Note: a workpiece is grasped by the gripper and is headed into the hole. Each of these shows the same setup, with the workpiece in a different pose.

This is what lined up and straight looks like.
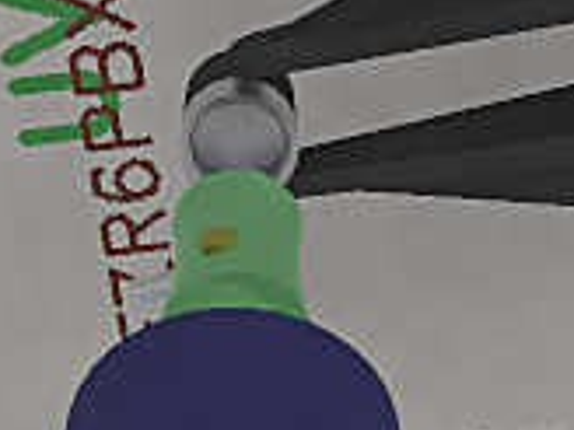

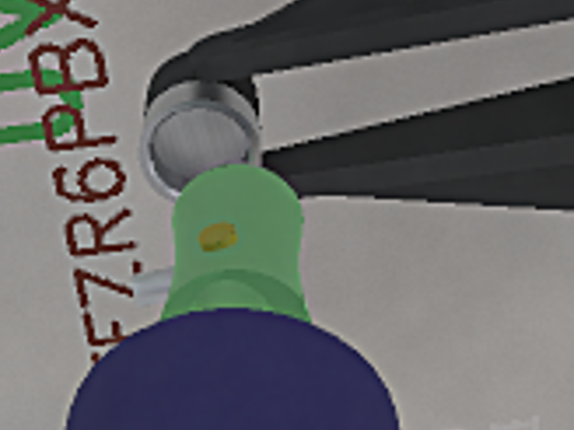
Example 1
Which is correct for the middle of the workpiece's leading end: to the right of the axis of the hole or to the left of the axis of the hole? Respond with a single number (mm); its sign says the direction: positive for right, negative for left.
6.4
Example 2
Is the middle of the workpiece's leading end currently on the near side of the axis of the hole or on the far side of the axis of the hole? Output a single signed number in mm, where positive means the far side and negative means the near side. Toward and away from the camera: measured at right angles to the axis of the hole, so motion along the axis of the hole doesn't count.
0.1
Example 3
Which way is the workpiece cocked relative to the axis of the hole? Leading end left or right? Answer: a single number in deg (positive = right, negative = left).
1.2
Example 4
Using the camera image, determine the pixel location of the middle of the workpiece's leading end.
(238, 200)
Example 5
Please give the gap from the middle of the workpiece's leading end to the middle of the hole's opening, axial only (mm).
15.4

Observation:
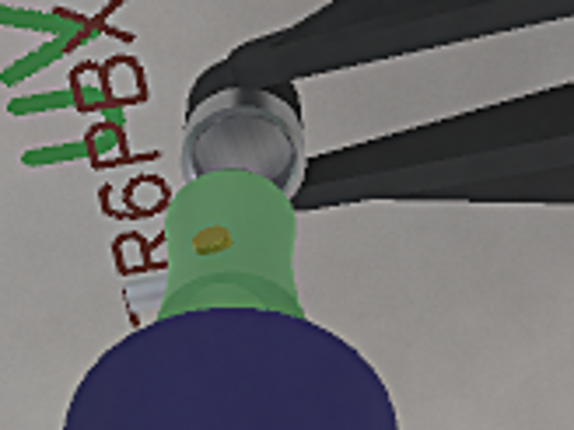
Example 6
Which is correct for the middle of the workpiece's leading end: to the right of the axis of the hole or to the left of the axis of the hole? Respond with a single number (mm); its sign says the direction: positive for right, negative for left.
-1.9
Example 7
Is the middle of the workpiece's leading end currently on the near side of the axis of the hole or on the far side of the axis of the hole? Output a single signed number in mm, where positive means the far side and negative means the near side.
2.2
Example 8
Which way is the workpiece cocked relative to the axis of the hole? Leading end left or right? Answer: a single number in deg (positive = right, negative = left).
-1.0
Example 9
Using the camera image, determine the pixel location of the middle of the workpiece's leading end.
(230, 206)
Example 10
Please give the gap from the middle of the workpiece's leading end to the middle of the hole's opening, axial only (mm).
11.2

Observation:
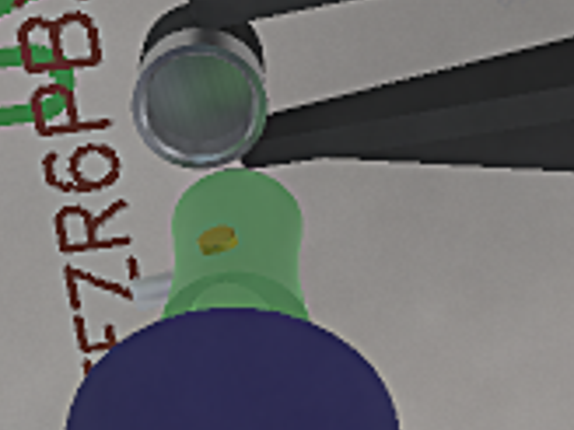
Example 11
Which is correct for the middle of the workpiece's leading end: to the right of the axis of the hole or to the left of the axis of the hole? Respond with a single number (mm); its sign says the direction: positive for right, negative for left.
6.3
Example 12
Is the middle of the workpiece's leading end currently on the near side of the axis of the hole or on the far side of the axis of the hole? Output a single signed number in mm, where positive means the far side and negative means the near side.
16.4
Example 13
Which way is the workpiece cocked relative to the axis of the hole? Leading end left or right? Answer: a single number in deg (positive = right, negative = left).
0.9
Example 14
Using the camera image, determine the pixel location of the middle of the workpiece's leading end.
(237, 206)
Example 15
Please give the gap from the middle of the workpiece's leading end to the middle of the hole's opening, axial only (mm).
1.4

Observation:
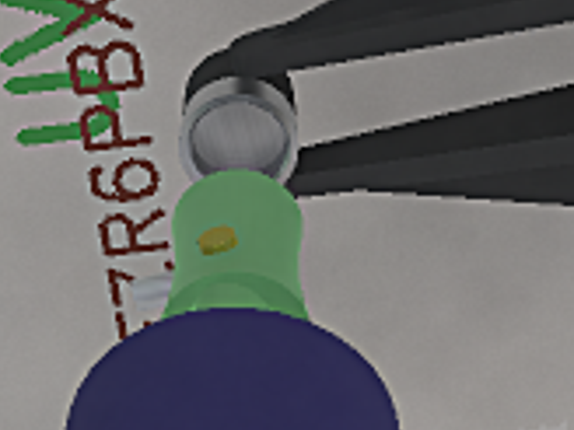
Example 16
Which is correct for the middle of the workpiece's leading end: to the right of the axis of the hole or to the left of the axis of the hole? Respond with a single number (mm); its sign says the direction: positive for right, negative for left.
0.1
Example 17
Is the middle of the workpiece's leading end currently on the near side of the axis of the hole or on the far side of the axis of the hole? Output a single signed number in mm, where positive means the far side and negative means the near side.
0.8
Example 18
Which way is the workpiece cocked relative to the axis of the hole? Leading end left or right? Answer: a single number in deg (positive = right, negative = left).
0.0
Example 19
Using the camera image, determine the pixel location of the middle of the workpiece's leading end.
(237, 206)
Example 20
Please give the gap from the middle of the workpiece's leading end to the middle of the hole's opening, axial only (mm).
19.5

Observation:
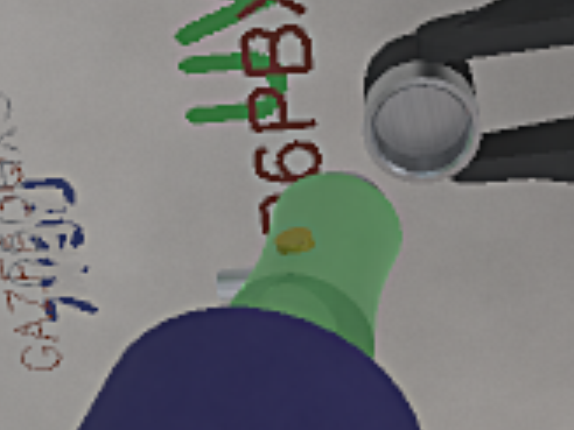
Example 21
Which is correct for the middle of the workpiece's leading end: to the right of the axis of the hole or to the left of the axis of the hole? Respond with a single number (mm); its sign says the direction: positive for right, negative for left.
-13.3
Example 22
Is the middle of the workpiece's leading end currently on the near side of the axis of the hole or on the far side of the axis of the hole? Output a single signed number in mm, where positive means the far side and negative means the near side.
0.7
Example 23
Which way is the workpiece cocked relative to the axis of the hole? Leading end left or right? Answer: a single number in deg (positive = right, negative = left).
8.0
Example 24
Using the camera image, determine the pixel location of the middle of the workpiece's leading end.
(343, 210)
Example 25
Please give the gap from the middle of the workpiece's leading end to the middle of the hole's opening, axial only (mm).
27.8

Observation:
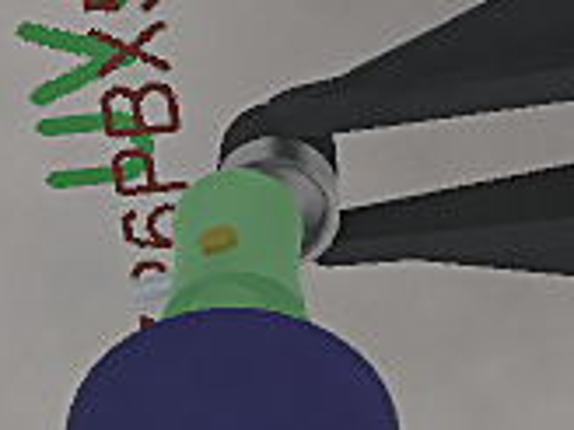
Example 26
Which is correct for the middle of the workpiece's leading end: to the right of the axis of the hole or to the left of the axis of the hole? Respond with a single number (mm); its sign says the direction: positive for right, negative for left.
-6.1
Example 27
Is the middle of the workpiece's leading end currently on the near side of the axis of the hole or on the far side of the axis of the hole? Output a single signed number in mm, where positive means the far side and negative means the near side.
-2.7
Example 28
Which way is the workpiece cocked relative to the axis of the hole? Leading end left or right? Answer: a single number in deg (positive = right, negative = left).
-2.7
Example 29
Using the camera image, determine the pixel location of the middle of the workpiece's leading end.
(237, 206)
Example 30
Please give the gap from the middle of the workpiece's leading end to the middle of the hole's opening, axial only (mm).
2.9
